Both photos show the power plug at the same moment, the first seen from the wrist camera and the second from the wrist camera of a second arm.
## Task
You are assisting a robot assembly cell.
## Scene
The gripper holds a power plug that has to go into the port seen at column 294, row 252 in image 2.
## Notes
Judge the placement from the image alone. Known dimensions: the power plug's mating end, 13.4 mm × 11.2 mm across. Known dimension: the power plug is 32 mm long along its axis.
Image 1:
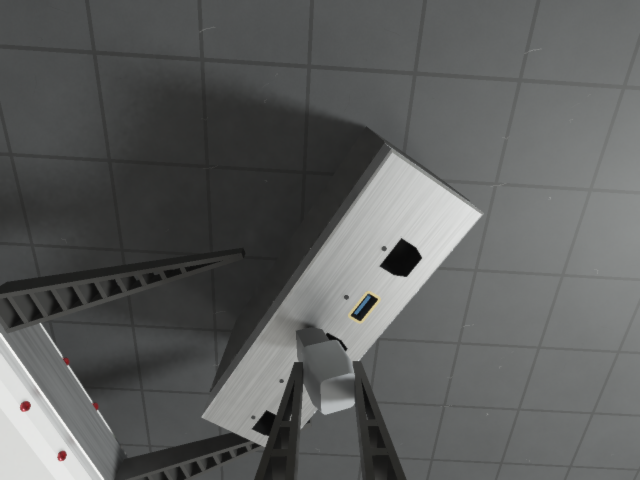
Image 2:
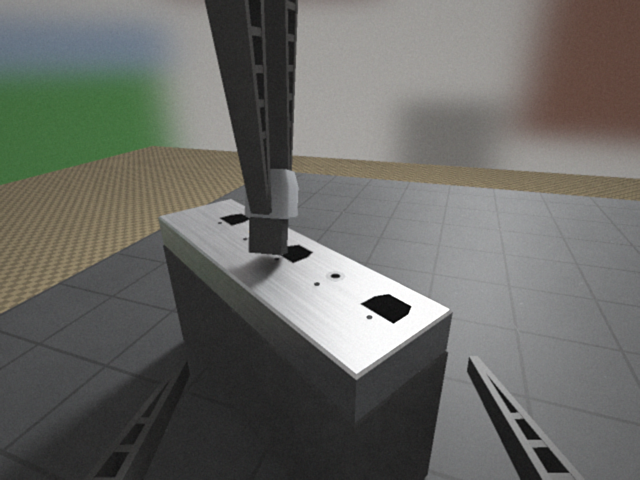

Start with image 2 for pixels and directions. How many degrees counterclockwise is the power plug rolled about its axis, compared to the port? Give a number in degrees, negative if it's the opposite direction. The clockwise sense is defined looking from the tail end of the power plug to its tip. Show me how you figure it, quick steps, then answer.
Across its tip, its midline runs from x=254, y=251 to x=286, y=253
Matched to the port, that would run from x=261, y=250 to x=279, y=254
So it's rolled about 34° counterclockwise
Answer: 34
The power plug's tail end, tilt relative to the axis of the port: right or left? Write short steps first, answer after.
Tip at x=270, y=252
30 mm back along its center line: x=272, y=175
If it were straight, that would be at x=264, y=177
The difference has a component of 8.2 px right
At about 2.71 px/mm, that's 8.2 / 2.71 = 3.0 mm
Its tail end leans asin(3.0 / 30) = 6° that way, so its tip points left
Answer: Right
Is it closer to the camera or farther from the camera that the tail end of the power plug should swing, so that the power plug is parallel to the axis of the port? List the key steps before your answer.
If it were straight, the power plug would be seen about 63° from end-on
It's seen about 82° from end-on
Its tail end leans 82 - 63 = 19° farther from the camera, so its tip points closer to the camera
Answer: Closer
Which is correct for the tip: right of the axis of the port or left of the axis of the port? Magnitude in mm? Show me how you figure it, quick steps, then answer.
Tip at x=270, y=252, port at x=294, y=252
Gap along the axis ≈ 3.3 mm
Pushed straight in, it lands at x=270, y=259
Its miss has a component of 24.2 px left
Scale that way ≈ 2.49 px/mm
Offset = 24.2 / 2.49 = 9.7 mm
Answer: Left, 9.7 mm
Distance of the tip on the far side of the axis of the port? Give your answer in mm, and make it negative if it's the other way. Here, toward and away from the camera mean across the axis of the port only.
-4.9
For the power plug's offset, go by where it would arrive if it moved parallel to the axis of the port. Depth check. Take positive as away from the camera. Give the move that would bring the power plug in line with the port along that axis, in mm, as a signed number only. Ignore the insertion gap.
+4.9
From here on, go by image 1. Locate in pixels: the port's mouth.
x=329, y=350
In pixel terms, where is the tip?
x=309, y=341
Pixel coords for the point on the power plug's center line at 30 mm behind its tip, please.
x=336, y=390
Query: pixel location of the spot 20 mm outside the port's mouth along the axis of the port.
x=330, y=384
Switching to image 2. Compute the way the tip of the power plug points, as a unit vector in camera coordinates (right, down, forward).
[-0.05, 0.99, 0.10]
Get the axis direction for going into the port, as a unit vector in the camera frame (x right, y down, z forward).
[0.02, 0.91, 0.42]
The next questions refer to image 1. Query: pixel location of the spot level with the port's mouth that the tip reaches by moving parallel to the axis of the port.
x=309, y=336
